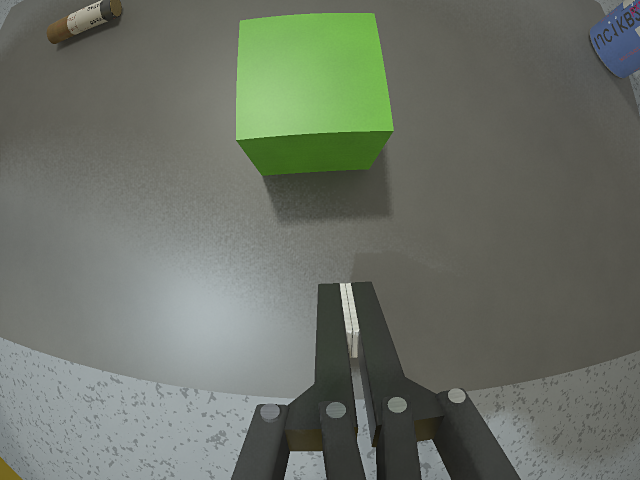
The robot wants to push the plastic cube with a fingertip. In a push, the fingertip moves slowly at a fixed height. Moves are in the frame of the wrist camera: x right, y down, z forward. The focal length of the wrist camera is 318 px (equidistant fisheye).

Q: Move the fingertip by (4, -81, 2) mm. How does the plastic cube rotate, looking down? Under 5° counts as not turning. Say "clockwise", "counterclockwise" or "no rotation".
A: counterclockwise

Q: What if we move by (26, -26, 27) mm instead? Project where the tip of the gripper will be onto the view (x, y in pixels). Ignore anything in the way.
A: (396, 231)

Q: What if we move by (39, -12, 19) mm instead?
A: (427, 260)

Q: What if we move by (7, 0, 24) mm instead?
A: (355, 287)

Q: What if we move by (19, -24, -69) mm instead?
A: (485, 227)
